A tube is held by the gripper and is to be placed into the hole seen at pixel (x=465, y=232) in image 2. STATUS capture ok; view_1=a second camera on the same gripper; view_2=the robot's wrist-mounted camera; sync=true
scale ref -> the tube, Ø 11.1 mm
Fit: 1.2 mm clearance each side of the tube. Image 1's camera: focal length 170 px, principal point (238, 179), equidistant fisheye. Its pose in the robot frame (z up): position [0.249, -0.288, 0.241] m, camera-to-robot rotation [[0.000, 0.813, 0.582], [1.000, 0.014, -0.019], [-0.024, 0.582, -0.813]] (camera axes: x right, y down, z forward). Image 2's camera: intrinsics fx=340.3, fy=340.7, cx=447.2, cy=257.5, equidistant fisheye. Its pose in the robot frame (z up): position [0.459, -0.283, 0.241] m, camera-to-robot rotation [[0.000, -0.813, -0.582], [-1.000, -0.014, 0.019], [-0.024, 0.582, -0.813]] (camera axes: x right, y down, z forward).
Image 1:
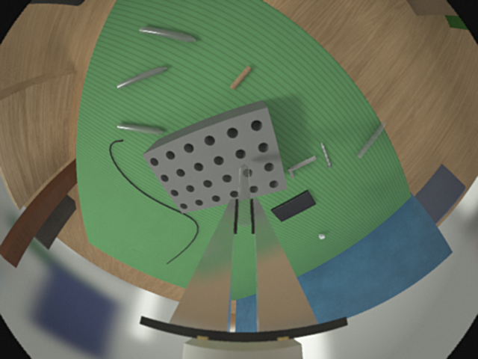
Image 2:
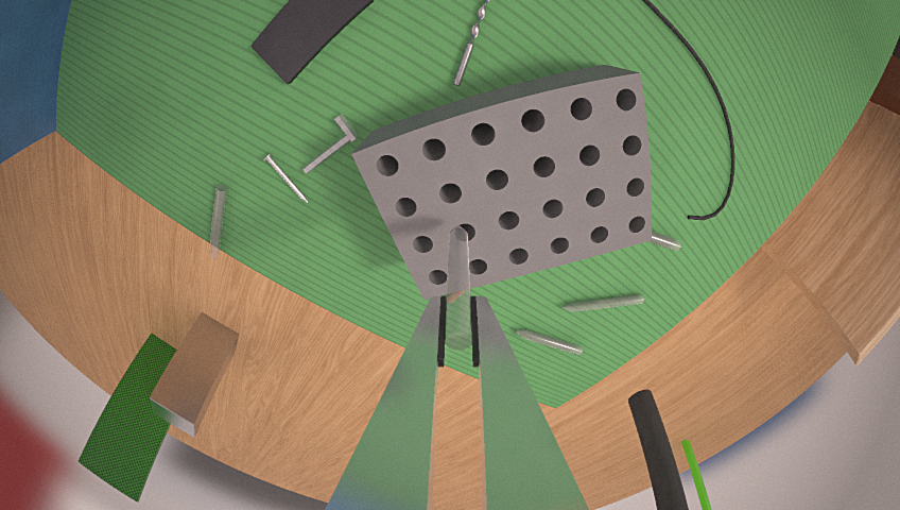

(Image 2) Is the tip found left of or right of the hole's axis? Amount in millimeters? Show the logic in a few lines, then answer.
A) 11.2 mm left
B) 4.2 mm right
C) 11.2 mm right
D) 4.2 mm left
Tip at (458, 227), hole at (465, 232)
Gap along the axis ≈ 9.8 mm
Pushed straight in, it lands at (458, 219)
Its miss has a component of 6.6 px left
Scale that way ≈ 1.57 px/mm
Offset = 6.6 / 1.57 = 4.2 mm
So: D

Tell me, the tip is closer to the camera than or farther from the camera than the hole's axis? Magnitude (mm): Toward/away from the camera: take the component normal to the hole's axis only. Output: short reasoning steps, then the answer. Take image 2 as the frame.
Image 2: tip at (458, 227), hole at (465, 232)
Image 1: tip at (244, 165), hole at (240, 154)
Let g be the gap along the axis, d the offset away from image 2's camera, and s the offset to the right in image 2
s ≈ -4.2 mm
In image 2 it looks -3.3 mm out along the axis: 0.52 g + 0.85 d + 0.02 s = -3.3
In image 1 it looks 13.0 mm out along the axis: 0.46 g - 0.89 d + 0.06 s = 13.0
Solving: g = 9.8 mm, d = -9.8 mm
So: Closer, 9.8 mm
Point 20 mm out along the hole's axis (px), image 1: (240, 162)
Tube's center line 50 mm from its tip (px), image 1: (244, 191)
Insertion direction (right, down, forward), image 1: [0.02, -0.58, 0.81]
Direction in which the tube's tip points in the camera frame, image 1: [0.02, -0.58, 0.81]
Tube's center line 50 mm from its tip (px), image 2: (458, 280)
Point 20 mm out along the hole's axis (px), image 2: (465, 250)
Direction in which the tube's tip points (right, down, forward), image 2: [0.02, -0.58, 0.81]
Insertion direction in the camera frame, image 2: [0.02, -0.58, 0.81]
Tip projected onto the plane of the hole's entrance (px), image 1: (244, 161)
